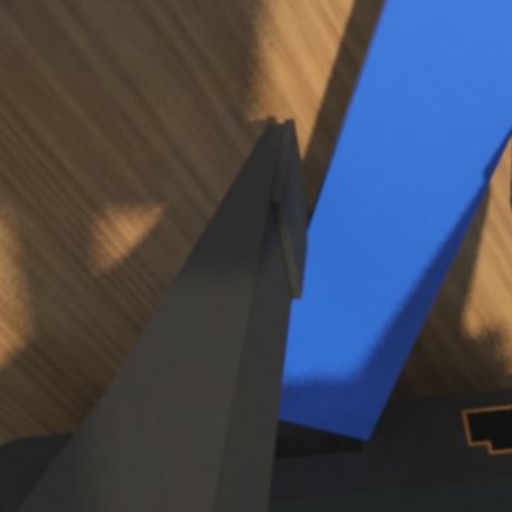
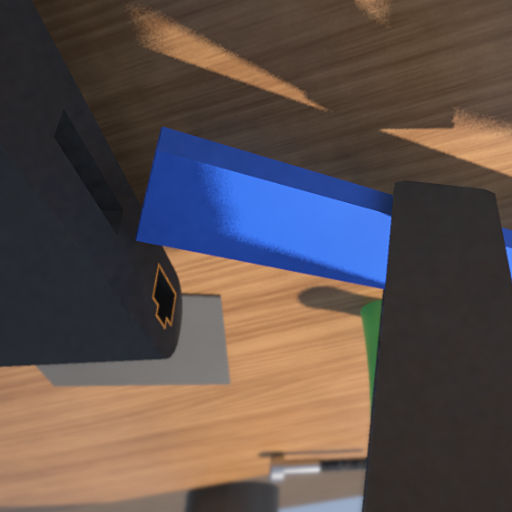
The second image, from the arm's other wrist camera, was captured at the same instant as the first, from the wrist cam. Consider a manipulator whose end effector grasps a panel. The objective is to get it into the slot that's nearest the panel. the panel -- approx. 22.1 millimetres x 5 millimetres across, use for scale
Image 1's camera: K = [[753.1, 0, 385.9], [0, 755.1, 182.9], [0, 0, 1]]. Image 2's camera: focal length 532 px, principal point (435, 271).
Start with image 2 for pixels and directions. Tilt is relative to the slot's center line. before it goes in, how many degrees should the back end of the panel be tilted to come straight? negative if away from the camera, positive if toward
+18°
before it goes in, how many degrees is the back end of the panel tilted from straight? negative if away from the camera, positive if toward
-18°
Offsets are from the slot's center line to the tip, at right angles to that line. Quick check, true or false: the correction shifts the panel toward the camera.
True
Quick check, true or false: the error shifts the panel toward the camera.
False
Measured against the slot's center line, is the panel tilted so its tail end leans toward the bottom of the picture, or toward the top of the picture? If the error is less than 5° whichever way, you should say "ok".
down
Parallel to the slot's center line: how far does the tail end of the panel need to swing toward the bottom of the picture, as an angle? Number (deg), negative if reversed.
-15
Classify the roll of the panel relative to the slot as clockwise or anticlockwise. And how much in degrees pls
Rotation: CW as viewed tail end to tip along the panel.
clockwise, 3°
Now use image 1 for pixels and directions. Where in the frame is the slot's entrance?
(299, 445)
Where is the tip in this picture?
(308, 415)
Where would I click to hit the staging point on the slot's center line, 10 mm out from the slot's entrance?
(291, 405)
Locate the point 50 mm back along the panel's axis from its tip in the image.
(403, 182)
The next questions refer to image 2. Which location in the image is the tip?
(147, 187)
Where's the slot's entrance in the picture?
(93, 178)
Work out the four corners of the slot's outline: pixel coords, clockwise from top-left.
(63, 108), (123, 210), (117, 236), (53, 137)
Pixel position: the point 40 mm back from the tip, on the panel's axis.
(378, 243)
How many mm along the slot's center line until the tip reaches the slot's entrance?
6.6 mm
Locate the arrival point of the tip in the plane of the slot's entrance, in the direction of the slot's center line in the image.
(100, 187)
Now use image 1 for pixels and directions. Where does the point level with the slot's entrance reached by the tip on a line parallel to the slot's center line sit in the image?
(313, 441)
